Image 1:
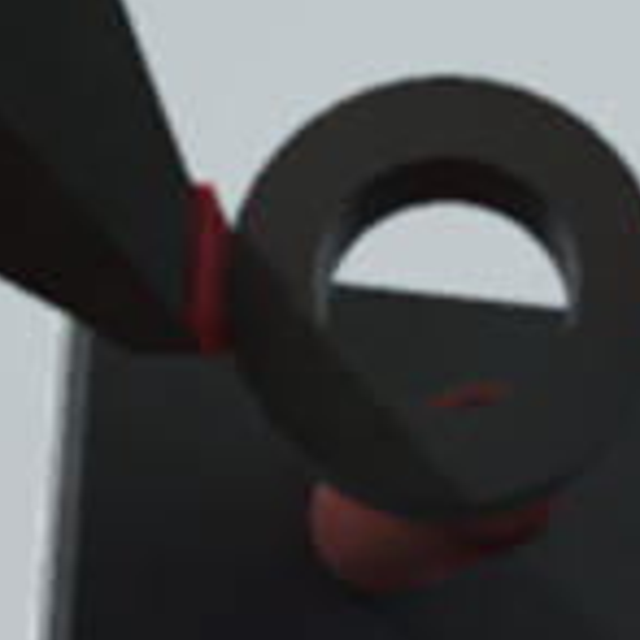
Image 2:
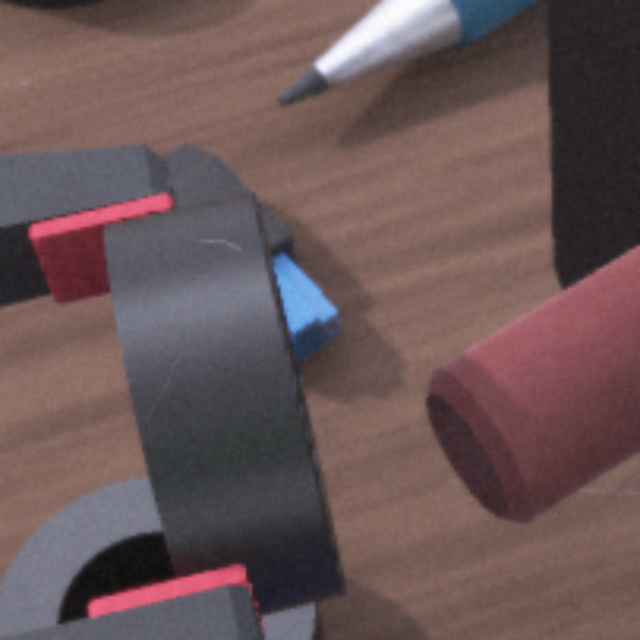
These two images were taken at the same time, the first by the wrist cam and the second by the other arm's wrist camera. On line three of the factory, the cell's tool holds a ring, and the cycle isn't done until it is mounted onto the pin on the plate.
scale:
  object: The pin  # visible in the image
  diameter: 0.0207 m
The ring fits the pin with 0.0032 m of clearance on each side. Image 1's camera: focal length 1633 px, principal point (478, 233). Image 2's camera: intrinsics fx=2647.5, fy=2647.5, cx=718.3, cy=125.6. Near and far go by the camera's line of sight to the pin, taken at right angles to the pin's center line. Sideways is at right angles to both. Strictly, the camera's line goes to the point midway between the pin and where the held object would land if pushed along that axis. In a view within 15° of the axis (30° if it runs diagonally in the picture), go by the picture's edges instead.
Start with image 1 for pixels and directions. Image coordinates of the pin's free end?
(492, 464)
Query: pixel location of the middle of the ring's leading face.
(446, 319)
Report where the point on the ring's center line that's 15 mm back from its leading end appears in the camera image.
(446, 283)
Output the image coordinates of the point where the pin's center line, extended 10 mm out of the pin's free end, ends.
(526, 447)
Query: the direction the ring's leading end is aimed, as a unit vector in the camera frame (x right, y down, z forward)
[-0.02, 0.30, 0.95]
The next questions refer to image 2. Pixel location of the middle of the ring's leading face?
(300, 391)
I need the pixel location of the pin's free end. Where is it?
(466, 455)
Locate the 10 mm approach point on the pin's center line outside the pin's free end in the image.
(392, 501)
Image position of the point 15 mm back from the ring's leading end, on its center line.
(166, 424)
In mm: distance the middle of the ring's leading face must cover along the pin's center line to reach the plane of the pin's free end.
13.9 mm
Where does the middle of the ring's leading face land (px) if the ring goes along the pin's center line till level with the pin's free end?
(406, 328)
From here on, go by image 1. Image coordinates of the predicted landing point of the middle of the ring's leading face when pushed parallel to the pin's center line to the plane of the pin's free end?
(404, 351)
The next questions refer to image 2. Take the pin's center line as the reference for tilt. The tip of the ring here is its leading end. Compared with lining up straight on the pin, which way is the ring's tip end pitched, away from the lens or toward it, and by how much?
Toward the lens, 12.6°
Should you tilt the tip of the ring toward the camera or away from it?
away
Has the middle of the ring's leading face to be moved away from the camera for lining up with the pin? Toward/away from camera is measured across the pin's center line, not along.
yes
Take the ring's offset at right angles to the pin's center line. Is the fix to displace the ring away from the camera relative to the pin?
Yes
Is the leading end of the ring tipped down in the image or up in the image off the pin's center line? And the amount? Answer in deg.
down, 17.8°
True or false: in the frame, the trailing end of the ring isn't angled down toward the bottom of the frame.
True
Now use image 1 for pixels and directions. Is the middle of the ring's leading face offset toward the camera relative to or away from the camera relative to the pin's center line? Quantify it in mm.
toward, 2.1 mm
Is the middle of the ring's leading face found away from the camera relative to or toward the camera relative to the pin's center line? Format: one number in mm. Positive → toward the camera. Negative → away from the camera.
2.1
